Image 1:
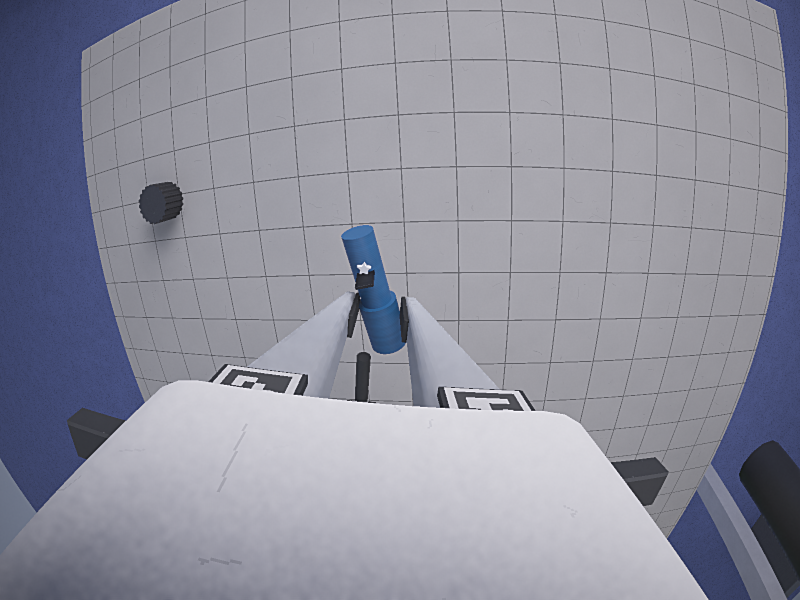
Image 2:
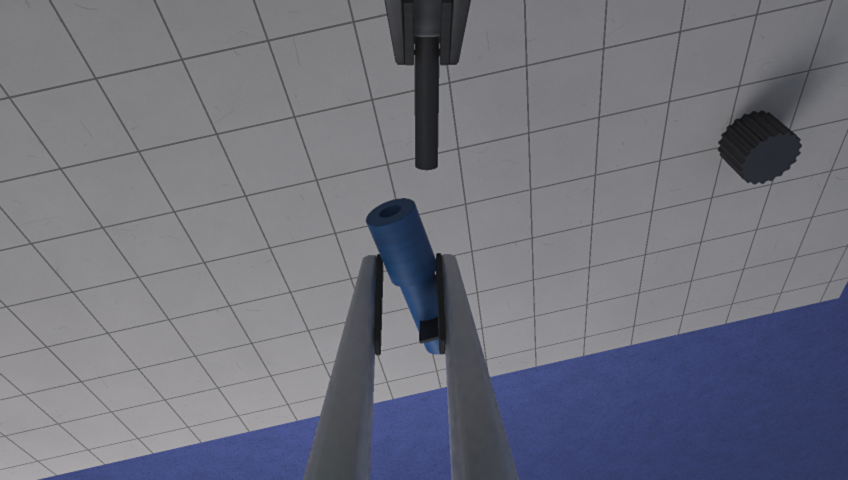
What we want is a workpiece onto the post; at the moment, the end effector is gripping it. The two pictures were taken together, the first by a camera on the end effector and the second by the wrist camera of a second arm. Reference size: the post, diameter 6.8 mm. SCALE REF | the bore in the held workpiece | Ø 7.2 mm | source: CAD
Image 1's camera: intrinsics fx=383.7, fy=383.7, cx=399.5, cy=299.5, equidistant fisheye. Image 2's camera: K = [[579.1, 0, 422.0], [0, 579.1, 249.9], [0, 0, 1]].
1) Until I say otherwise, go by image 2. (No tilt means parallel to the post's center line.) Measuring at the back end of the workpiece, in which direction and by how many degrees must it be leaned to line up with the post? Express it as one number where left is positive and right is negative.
+18°
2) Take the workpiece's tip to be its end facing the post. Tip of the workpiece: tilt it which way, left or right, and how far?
18° to the right
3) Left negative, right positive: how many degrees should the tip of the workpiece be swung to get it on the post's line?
18°
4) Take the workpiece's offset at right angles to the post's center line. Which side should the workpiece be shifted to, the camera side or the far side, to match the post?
The far side, 3.7 mm.
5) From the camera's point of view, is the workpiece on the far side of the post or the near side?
The near side
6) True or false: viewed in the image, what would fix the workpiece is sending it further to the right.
True
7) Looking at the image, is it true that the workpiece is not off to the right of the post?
Yes
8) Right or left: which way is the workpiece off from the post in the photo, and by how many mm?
Left, 11.2 mm
